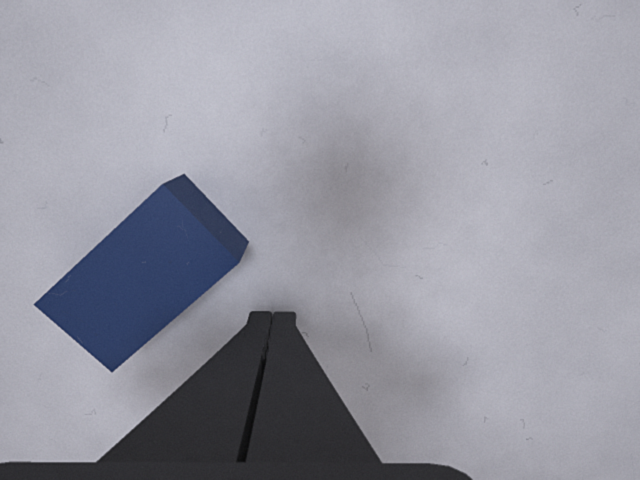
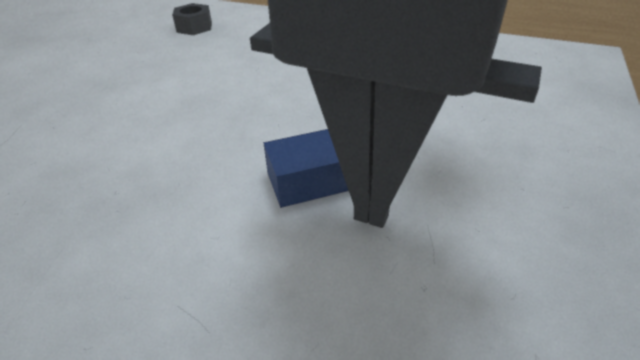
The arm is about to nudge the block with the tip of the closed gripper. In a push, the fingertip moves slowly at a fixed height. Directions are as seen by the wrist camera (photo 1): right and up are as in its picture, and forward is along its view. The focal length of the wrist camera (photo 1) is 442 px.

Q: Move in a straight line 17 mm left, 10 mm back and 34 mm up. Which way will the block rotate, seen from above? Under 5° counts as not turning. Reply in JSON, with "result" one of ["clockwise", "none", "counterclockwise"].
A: {"result": "counterclockwise"}
